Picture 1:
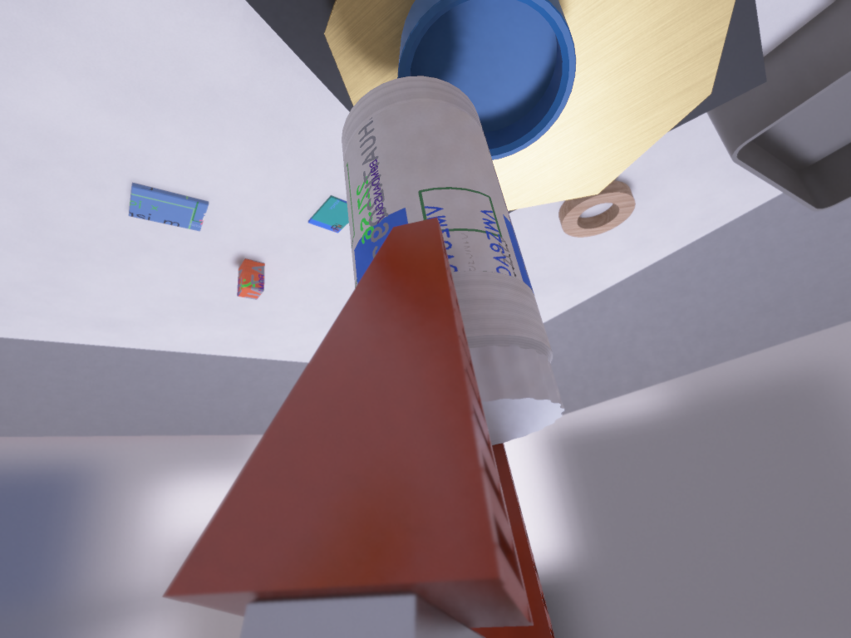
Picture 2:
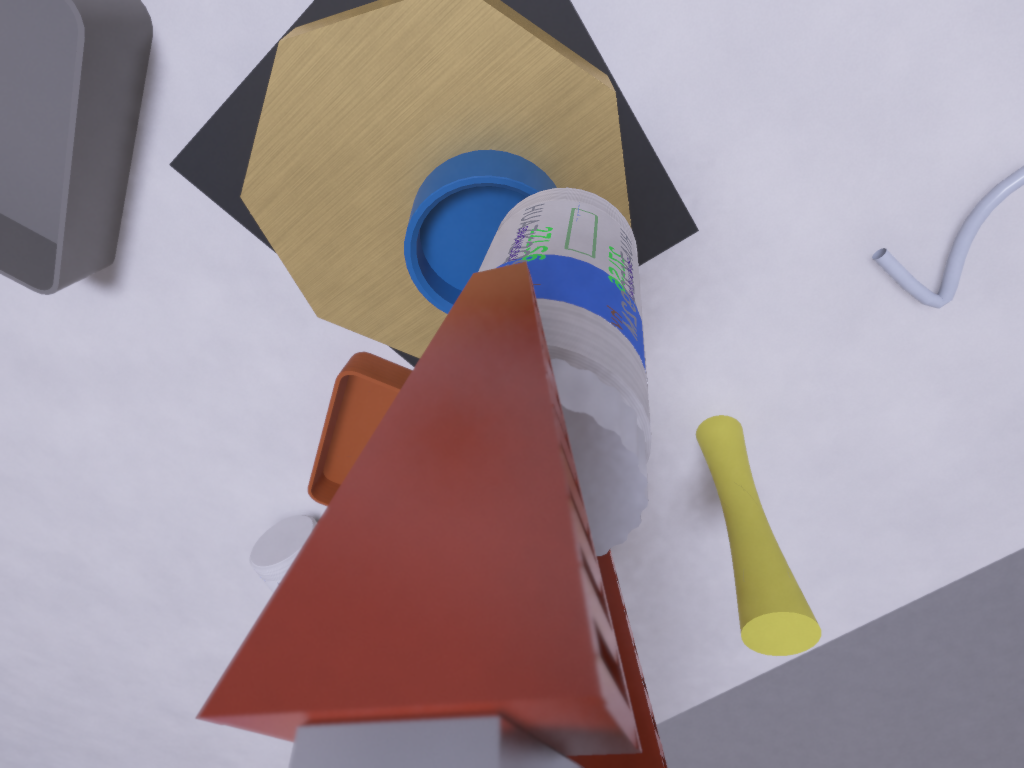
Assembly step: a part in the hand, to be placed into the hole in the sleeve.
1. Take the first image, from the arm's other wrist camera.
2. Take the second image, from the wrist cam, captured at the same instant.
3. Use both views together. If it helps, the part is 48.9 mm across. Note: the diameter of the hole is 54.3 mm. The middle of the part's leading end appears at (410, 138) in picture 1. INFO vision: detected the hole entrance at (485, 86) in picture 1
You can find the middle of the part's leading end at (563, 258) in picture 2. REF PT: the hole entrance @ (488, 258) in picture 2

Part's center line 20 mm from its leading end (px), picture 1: (419, 178)
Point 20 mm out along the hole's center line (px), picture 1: (488, 117)
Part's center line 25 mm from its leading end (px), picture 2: (557, 292)
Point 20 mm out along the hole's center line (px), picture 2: (487, 288)
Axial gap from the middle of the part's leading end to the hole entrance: 17 mm
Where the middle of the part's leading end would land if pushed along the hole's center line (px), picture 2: (560, 234)
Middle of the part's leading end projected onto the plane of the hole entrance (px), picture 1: (412, 112)

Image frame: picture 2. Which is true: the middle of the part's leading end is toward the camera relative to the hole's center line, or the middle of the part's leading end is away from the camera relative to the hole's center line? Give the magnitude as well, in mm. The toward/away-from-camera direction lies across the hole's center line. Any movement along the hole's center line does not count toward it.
Toward, 8 mm

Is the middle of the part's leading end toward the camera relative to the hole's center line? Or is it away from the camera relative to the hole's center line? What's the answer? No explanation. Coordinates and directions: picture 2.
Toward

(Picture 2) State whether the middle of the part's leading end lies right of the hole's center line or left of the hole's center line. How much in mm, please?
Right, 27 mm

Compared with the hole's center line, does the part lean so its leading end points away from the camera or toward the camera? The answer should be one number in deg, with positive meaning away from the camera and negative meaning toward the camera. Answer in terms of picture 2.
8

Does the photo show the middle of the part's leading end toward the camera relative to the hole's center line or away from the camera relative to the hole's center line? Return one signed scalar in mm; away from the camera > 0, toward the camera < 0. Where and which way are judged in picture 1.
8
